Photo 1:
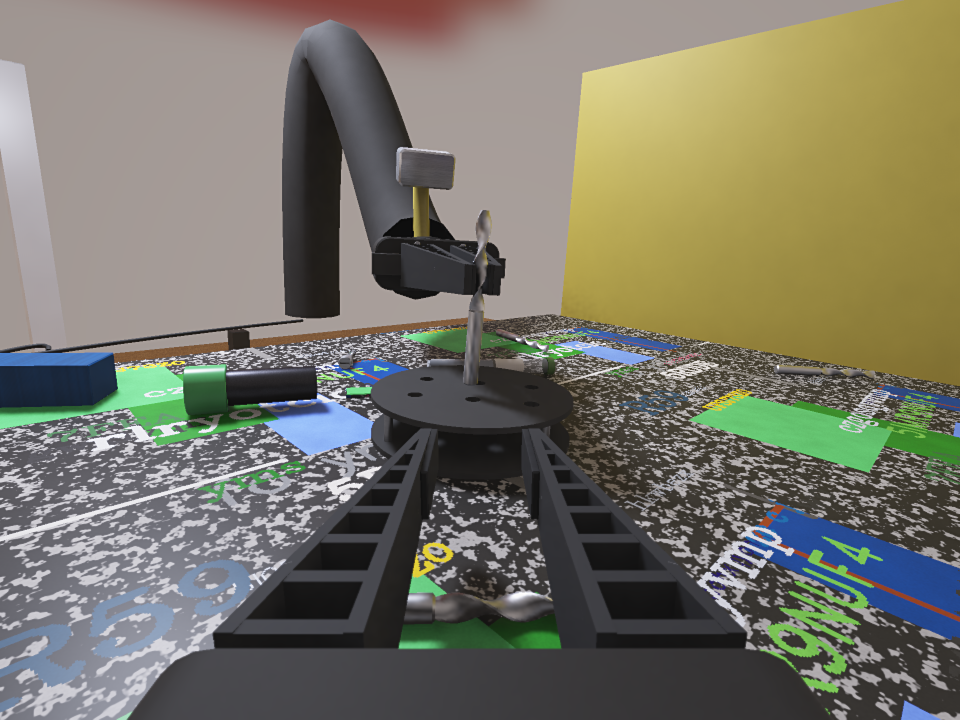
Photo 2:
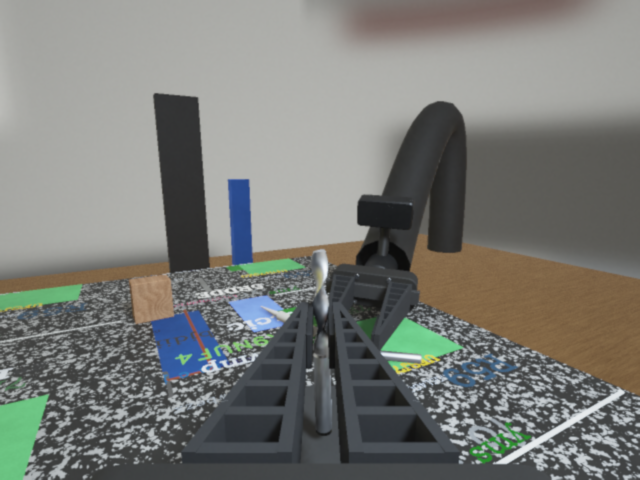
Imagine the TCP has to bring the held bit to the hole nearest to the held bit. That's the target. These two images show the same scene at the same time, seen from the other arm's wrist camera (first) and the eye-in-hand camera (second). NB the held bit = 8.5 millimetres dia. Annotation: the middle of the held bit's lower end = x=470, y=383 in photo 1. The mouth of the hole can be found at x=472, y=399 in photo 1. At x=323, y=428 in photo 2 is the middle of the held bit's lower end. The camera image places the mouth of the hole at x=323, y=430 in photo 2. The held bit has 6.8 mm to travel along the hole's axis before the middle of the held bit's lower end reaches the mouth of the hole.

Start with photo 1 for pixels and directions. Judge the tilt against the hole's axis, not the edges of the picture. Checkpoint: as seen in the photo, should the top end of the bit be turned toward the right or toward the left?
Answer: left
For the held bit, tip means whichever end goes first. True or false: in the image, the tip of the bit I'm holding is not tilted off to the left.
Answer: False
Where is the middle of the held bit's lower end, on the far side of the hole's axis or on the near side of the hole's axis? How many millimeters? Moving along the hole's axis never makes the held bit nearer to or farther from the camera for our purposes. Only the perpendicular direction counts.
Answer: far side, 7 mm
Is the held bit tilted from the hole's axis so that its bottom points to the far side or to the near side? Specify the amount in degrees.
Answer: far side, 2°
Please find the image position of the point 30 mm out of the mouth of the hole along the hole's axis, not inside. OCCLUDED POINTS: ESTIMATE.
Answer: x=475, y=346
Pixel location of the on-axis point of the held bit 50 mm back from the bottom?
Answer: x=477, y=296
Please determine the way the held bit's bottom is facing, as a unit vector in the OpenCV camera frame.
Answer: [-0.09, 0.96, 0.27]
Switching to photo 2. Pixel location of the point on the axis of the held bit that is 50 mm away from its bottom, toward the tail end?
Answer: x=321, y=338
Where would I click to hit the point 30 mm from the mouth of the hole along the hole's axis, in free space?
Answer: x=324, y=381
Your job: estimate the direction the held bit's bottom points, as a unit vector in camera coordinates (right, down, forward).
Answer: [0.03, 0.98, 0.18]
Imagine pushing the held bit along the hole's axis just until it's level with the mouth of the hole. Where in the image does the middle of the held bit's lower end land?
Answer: x=323, y=440
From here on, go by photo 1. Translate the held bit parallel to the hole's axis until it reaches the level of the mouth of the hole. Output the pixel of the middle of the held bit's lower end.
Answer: x=469, y=395
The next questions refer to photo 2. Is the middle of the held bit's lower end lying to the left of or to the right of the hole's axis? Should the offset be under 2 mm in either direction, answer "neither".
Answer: neither
